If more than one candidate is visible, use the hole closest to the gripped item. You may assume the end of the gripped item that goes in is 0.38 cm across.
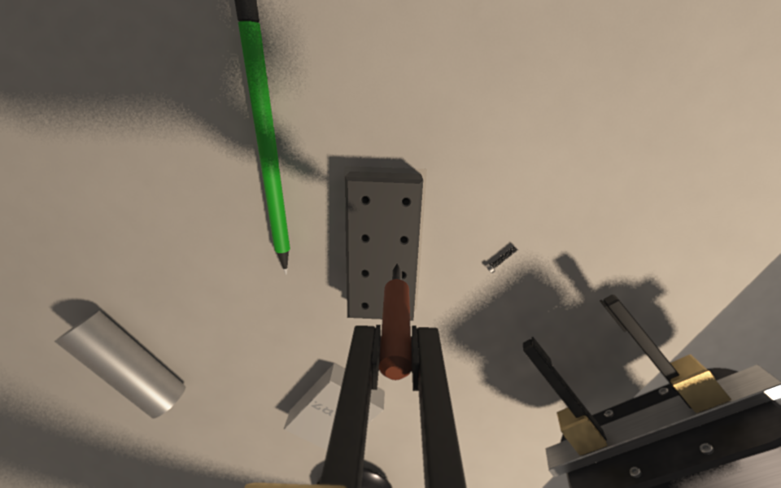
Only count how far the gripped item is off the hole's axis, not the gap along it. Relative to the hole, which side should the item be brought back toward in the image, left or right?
Right
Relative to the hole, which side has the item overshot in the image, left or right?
Left
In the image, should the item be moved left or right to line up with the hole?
Right
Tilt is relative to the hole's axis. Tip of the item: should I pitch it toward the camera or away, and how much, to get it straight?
Away, 7°
